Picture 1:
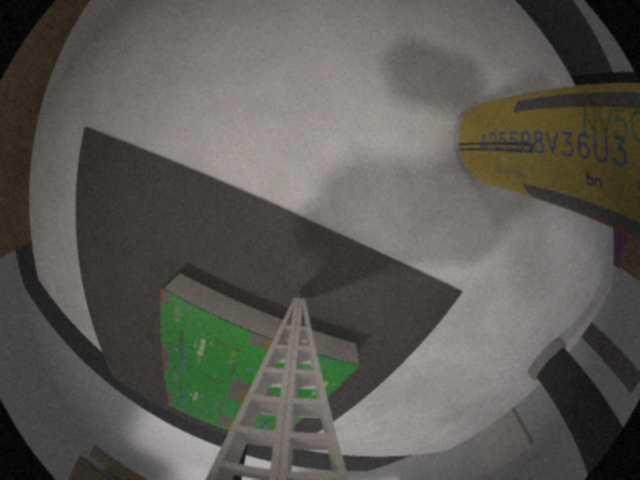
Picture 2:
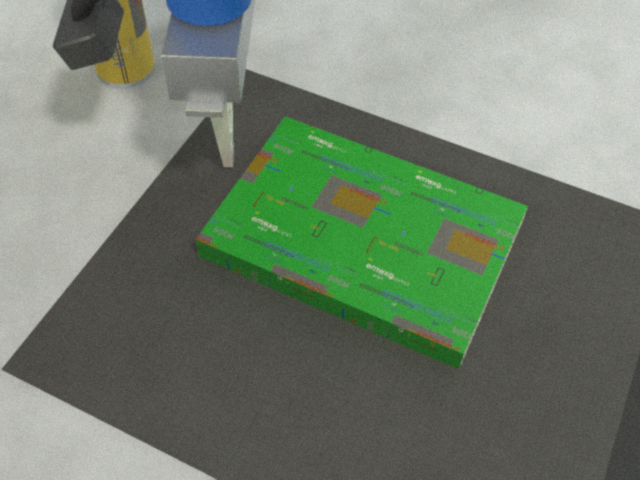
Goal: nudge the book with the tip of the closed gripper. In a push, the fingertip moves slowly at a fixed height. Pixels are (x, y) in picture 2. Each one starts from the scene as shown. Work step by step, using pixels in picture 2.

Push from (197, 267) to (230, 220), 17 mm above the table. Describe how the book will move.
Center of mass: (364, 231)
Looking along the push, its line passes 93 mm left of the center of mass.
Pushing on the left turns it clockwise.
Answer: It slides, and turns clockwise by about 10° (seen from above).

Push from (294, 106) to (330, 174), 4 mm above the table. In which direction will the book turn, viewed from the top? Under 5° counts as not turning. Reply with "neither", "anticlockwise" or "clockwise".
Center of mass: (364, 231)
The line of the push goes through the center of mass.
The fingertip meets that side 48° from head-on, so it slides along it, and the force ends up right of the center of mass.
That turns it counterclockwise.
Answer: anticlockwise

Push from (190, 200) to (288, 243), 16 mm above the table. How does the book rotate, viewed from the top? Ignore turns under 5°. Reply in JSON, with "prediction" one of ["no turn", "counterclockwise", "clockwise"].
Center of mass: (364, 231)
Looking along the push, its line passes 39 mm right of the center of mass.
Pushing on the right turns it counterclockwise.
Answer: {"prediction": "counterclockwise"}

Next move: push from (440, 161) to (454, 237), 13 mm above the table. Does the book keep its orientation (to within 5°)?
Center of mass: (364, 231)
Looking along the push, its line passes 68 mm left of the center of mass.
Pushing on the left turns it clockwise.
Answer: No

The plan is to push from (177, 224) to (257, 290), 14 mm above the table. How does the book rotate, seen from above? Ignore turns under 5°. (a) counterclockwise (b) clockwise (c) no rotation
Center of mass: (364, 231)
Looking along the push, its line passes 93 mm right of the center of mass.
Pushing on the right turns it counterclockwise.
Answer: a

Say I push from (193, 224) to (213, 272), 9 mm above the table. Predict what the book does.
Center of mass: (364, 231)
Looking along the push, its line passes 117 mm right of the center of mass.
Pushing on the right turns it counterclockwise.
Answer: It slides, and turns counterclockwise by about 10° (seen from above).
